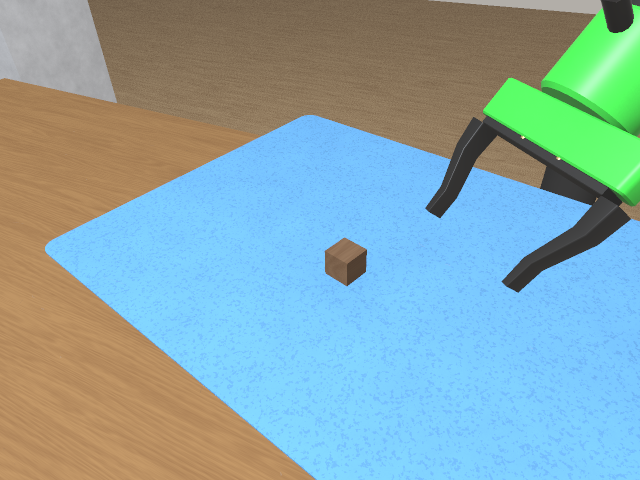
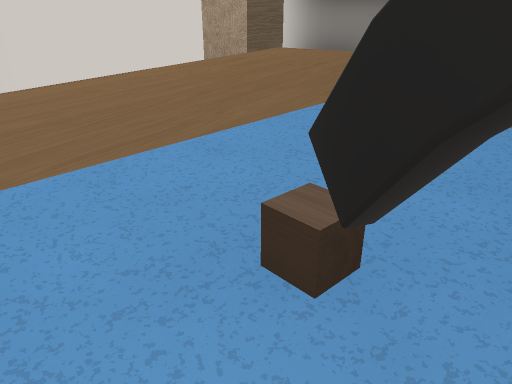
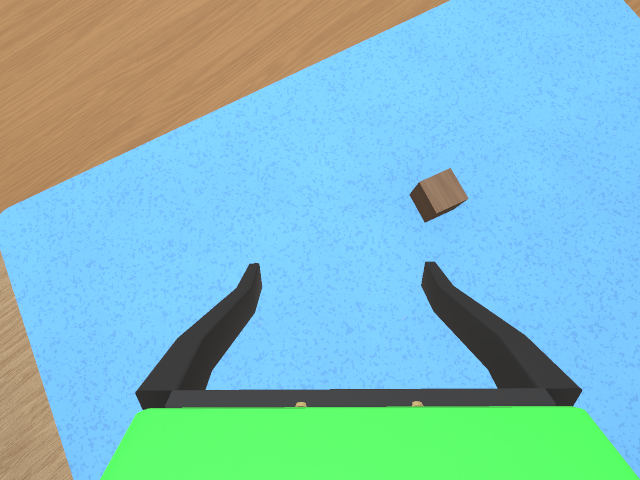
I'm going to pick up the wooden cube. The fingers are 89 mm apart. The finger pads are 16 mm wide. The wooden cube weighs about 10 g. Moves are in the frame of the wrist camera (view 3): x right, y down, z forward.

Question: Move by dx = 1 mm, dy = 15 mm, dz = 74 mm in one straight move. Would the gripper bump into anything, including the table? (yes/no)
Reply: yes
